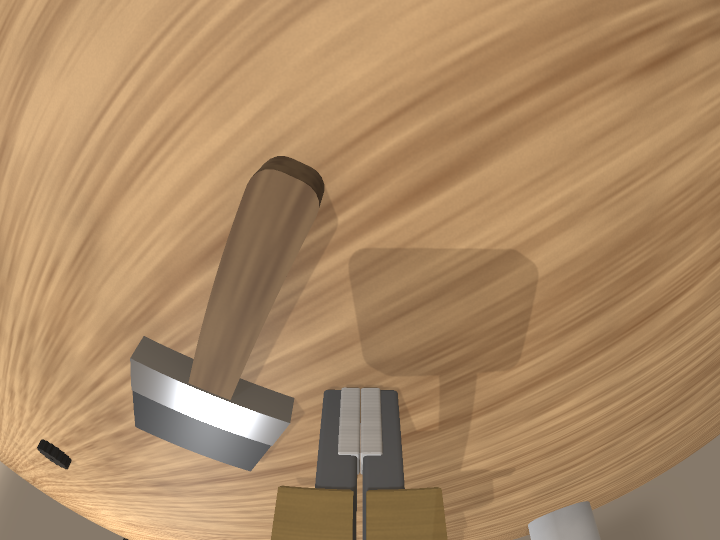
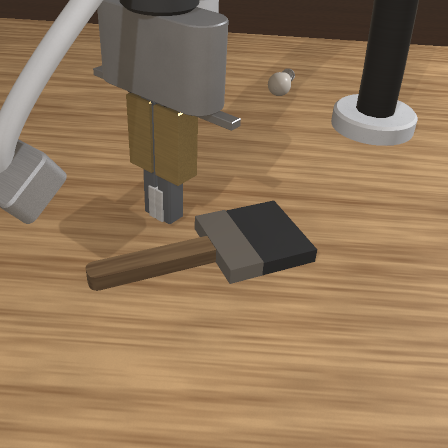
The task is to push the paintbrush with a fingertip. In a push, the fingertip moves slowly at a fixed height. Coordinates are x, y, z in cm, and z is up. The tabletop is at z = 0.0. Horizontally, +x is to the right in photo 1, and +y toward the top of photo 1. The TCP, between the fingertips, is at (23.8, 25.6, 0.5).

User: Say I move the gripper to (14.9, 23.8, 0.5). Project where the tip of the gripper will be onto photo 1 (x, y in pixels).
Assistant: (179, 408)

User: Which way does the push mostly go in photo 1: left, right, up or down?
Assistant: left

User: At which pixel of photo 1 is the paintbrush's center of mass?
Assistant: (209, 392)

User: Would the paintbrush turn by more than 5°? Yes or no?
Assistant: Yes
